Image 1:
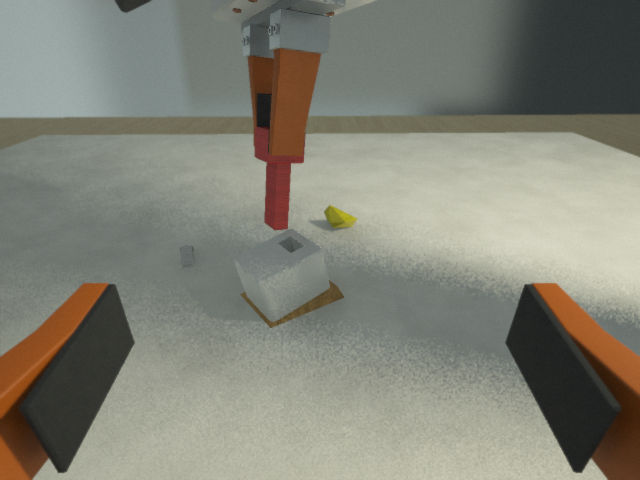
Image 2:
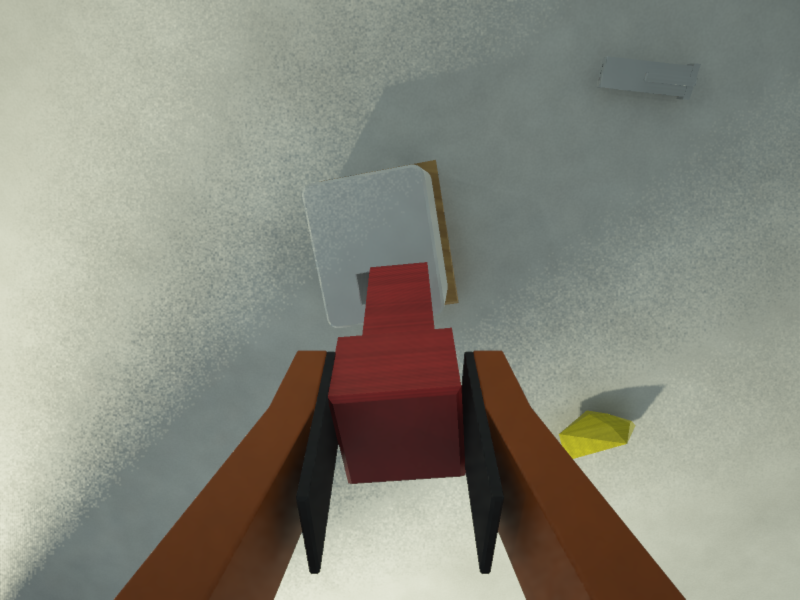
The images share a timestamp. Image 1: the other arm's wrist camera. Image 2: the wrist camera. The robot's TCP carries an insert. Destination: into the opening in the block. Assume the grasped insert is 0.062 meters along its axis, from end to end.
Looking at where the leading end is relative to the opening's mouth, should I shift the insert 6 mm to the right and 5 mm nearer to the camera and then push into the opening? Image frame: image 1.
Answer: Not yet. Tilt the insert's tail end 17.2° to the left and 11.8° nearer to the camera, pivoting on its leading end. Roll it 5.1° anticlockwise, as seen from its tail end. Then make that move, and guide it straight in.
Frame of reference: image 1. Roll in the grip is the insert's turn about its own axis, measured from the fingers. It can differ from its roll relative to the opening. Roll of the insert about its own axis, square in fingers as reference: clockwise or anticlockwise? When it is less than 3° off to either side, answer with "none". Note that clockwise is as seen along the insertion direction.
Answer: anticlockwise
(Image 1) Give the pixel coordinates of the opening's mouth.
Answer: x=290, y=244
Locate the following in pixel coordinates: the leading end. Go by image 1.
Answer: x=275, y=226
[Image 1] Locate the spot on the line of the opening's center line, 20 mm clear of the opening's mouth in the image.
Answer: x=283, y=218
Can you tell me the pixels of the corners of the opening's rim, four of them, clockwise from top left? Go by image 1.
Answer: x=277, y=242, x=290, y=236, x=304, y=245, x=291, y=252
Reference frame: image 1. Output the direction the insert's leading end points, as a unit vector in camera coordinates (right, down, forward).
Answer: [-0.08, 0.94, 0.32]
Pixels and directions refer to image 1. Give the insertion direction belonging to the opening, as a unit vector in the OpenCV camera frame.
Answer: [0.18, 0.82, 0.54]
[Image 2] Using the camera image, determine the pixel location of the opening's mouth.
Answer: x=384, y=286
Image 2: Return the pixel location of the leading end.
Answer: x=400, y=278
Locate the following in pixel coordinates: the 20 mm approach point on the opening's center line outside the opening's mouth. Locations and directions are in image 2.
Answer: x=373, y=298
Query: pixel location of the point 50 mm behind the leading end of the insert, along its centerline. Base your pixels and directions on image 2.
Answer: x=400, y=397
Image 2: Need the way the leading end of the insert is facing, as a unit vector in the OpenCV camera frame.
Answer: [0.00, -0.52, 0.85]
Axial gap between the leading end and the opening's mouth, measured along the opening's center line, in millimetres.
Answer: 13 mm
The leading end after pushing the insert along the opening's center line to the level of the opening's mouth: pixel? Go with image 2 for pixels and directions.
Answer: x=405, y=271
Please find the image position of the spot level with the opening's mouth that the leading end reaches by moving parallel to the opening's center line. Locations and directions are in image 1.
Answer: x=280, y=242
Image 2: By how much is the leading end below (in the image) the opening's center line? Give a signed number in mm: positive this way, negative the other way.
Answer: -5
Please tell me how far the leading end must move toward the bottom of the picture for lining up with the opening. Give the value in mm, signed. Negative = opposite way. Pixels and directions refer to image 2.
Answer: 5
